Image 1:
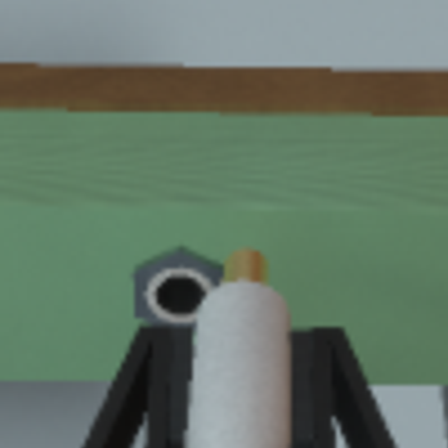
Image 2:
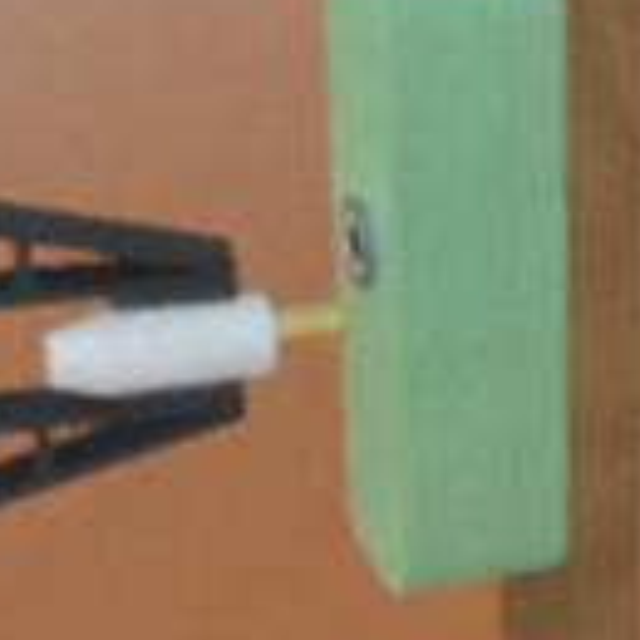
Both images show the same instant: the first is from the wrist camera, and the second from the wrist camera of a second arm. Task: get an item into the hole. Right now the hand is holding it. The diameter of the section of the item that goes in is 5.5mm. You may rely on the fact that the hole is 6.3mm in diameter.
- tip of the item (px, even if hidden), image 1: (246, 264)
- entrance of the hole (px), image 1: (180, 295)
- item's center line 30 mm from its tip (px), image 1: (238, 429)
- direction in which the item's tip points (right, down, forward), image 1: [0.02, -0.59, 0.81]
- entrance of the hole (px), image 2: (355, 243)
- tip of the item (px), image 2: (345, 323)
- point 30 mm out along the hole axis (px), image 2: (137, 273)
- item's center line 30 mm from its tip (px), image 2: (122, 351)
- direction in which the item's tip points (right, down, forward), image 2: [0.97, -0.12, 0.23]
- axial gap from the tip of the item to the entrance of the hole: 4.0 mm
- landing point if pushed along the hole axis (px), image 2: (374, 319)
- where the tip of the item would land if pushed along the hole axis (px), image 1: (247, 245)
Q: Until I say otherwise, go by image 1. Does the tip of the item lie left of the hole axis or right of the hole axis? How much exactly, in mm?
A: right, 7.9 mm
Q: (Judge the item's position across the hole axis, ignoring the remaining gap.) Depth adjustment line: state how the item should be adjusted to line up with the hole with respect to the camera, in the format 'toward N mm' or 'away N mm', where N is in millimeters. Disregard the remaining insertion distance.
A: away 7.9 mm
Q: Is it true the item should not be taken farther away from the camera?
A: No
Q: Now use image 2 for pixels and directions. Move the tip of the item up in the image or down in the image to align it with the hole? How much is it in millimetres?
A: up, 10.4 mm
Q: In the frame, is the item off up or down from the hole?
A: down
